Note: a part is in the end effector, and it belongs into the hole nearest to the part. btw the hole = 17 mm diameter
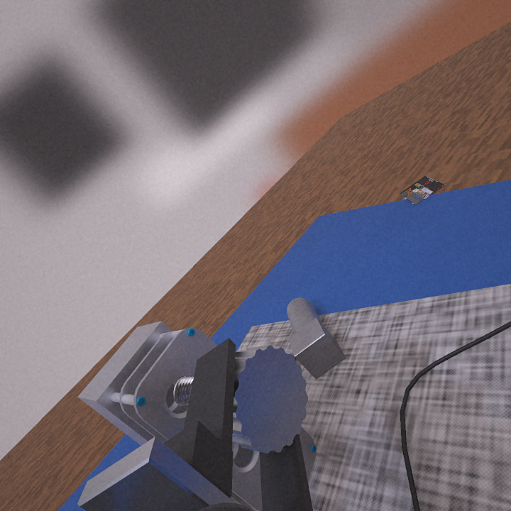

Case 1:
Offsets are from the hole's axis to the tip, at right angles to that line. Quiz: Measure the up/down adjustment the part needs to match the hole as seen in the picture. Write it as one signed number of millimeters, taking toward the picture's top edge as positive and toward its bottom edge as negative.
-2.9 mm

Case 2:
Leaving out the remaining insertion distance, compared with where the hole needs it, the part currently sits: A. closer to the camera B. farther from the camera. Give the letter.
A
